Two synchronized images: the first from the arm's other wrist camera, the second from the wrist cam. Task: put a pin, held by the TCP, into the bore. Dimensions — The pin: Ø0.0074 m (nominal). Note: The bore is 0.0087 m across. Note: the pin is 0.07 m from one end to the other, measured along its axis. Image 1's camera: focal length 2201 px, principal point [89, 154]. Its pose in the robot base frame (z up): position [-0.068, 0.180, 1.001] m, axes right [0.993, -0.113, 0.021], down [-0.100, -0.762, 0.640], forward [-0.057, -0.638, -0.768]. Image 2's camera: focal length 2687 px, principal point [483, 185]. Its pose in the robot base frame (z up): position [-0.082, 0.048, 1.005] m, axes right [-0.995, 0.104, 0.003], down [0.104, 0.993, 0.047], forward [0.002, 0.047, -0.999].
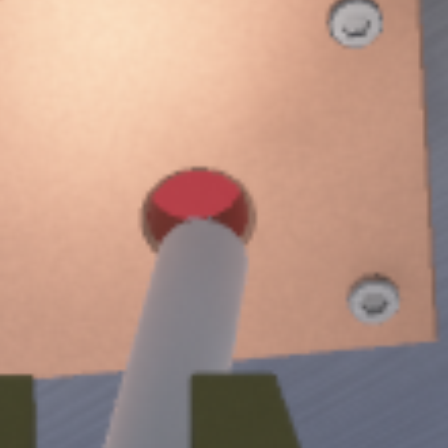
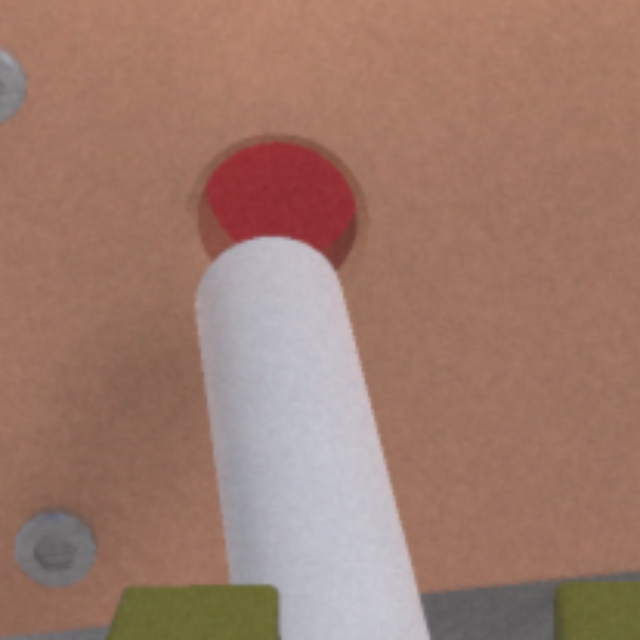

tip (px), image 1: [202, 262]
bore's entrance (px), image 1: [198, 218]
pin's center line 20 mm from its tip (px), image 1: [178, 369]
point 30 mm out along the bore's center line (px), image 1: [214, 418]
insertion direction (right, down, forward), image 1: [0.00, -0.46, 0.89]
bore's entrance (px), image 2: [277, 222]
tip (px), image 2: [269, 304]
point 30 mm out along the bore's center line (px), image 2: [242, 413]
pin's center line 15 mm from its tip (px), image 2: [295, 442]
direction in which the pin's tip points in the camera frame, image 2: [-0.15, -0.38, 0.91]
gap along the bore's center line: 10 mm
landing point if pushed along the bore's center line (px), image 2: [278, 248]
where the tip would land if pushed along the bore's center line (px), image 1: [197, 203]
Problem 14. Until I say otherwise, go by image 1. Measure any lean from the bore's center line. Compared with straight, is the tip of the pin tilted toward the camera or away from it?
The tip is tilted 8° away from the camera.
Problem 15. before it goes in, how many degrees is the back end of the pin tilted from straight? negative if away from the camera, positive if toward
+8°
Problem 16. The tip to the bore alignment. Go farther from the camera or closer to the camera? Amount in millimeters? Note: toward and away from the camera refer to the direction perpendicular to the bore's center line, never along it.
1 mm farther
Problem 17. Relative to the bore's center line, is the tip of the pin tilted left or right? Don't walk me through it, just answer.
right
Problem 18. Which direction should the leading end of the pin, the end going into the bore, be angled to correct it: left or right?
left
